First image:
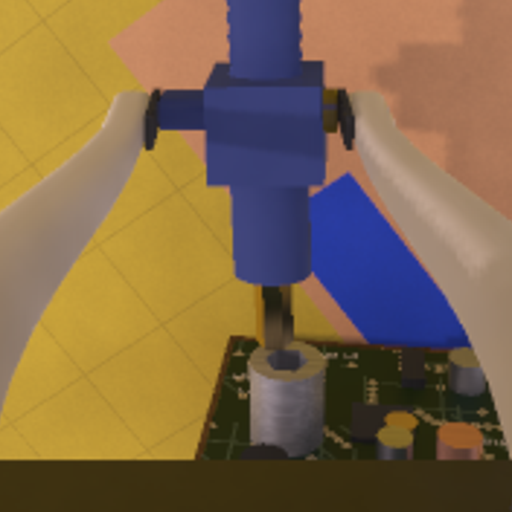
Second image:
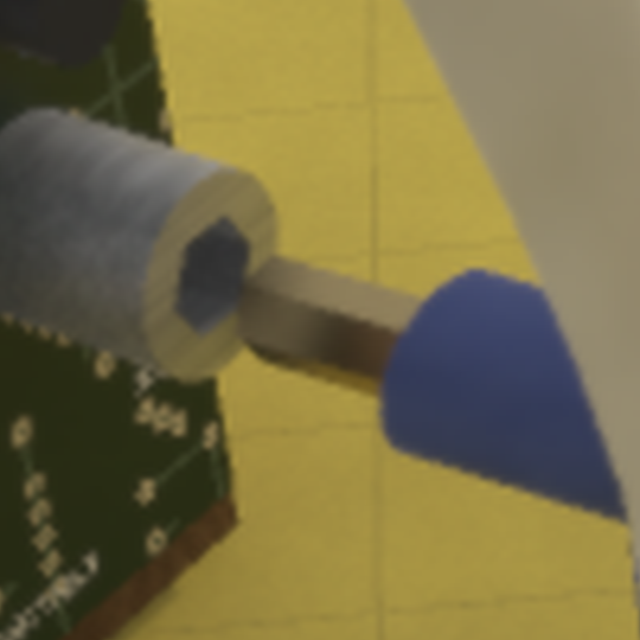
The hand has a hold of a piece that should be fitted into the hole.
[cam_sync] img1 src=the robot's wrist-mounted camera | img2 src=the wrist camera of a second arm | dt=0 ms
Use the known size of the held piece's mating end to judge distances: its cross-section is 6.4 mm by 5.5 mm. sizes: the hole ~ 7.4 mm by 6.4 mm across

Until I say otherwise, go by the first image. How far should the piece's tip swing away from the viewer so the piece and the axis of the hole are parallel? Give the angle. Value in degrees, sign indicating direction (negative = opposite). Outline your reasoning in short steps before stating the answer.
If it were straight, the piece would be seen about 60° from end-on
It's seen about 59° from end-on
Its tail end leans 60 - 59 = 1° toward the viewer, so its tip points away from the viewer
Answer: -1
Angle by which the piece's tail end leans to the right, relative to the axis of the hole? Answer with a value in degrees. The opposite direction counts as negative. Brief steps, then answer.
Tip at (275, 341)
50 mm back along its center line: (265, 61)
If it were straight, that would be at (274, 59)
The difference has a component of 9.1 px to the left
At about 6.29 px/mm, that's 9.1 / 6.29 = 1.4 mm
Its tail end leans asin(1.4 / 50) = 2° that way, so its tip points to the right
Answer: -2
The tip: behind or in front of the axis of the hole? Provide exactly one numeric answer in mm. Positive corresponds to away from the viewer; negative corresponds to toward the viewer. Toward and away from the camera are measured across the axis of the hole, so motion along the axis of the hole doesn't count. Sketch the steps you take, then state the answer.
The first image: tip at (275, 341), hole at (286, 360)
The second image: tip at (263, 307), hole at (213, 275)
Let g be the gap along the axis, d the offset away from the first image's camera, and s the offset to the right in the first image
s ≈ -2.0 mm
In the first image it looks 3.0 mm out along the axis: 0.85 g + 0.52 d = 3.0
In the second image it looks 0.8 mm across the axis (down is positive): 0.67 d + 0.74 s = 0.8
Solving: g = 1.4 mm, d = 3.4 mm
Answer: +3.4
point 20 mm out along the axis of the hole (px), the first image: (286, 250)
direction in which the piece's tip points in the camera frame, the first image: [0.04, 0.97, 0.24]
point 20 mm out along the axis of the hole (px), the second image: (489, 370)
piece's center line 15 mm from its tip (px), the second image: (471, 369)
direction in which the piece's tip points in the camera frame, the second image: [-0.83, -0.34, 0.45]
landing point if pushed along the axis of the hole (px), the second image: (244, 300)
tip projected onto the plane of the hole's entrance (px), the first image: (275, 349)
